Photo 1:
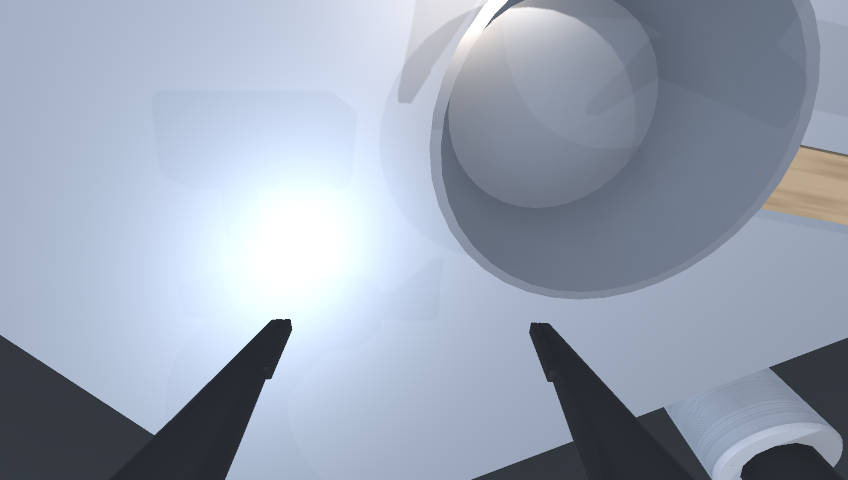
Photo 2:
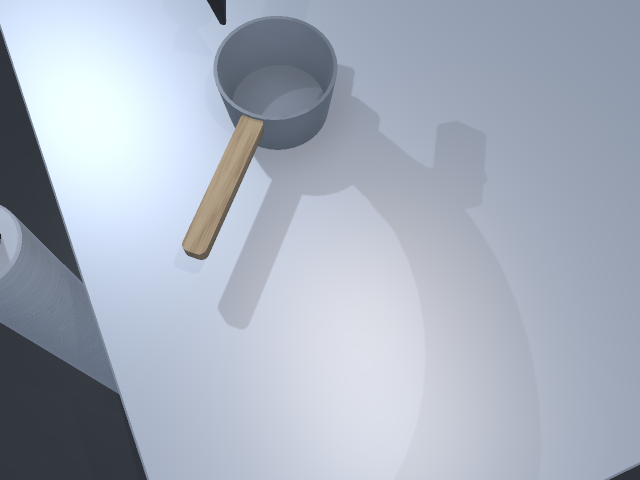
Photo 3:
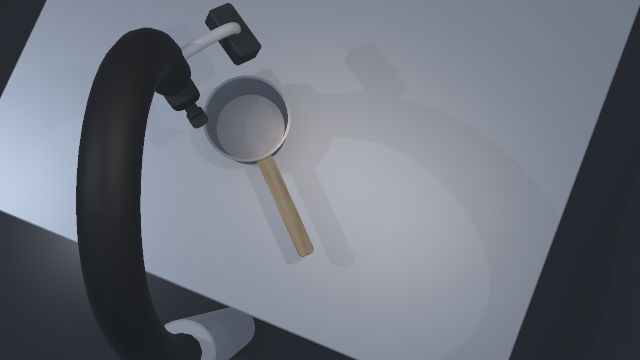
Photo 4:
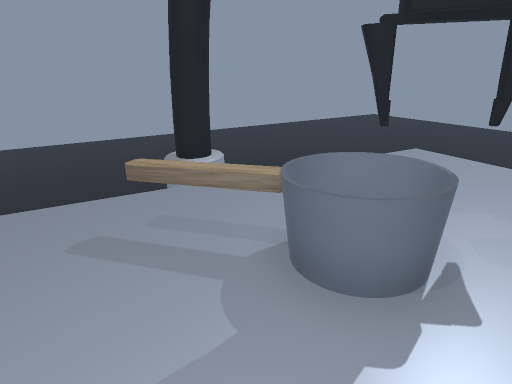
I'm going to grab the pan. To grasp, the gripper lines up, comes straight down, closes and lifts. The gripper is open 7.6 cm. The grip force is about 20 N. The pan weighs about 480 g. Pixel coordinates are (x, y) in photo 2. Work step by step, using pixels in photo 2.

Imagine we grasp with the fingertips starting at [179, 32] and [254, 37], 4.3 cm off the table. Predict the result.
Way in: a finger hits the pan at [254, 22].
Answer: A finger hits the pan on the way in.
